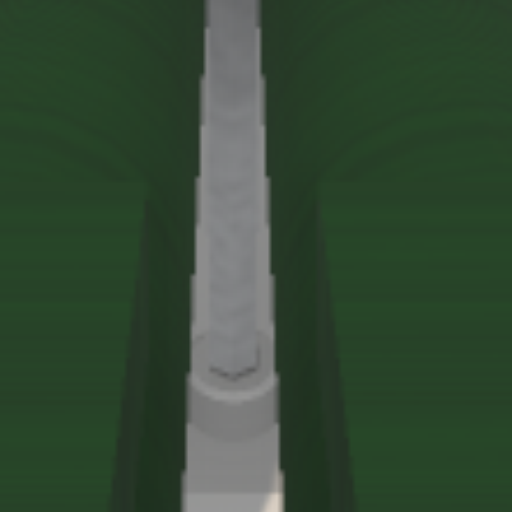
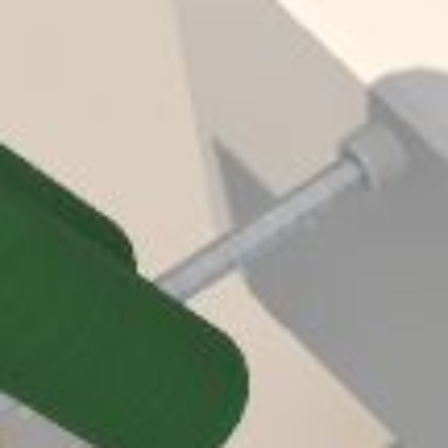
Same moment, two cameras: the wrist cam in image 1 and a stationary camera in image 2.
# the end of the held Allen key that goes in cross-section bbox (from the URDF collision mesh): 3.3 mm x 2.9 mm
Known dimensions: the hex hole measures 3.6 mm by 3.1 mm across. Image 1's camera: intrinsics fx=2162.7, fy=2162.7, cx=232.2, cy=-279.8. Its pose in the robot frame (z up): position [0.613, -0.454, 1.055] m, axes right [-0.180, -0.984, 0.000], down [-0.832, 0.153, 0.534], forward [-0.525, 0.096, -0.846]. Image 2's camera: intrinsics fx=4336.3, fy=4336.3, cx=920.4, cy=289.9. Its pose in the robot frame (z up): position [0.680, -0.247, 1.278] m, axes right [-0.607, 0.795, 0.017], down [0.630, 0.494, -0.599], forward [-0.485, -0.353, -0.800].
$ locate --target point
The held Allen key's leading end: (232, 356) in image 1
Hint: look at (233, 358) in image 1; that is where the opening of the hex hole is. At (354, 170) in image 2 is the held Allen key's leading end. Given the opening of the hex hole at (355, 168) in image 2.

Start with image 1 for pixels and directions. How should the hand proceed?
It's lined up and straight, so push it straight in.
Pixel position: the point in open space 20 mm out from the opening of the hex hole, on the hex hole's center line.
(233, 115)
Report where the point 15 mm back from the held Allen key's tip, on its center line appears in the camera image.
(232, 178)
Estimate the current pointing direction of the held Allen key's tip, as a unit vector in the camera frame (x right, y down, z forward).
[0.00, 0.85, 0.53]
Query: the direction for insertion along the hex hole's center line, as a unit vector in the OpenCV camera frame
[0.00, 0.85, 0.53]
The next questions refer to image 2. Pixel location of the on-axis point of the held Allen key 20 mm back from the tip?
(178, 285)
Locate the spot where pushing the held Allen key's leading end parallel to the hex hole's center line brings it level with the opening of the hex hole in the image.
(355, 169)
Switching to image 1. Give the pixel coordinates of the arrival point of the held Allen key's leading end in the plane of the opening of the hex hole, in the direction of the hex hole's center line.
(232, 358)
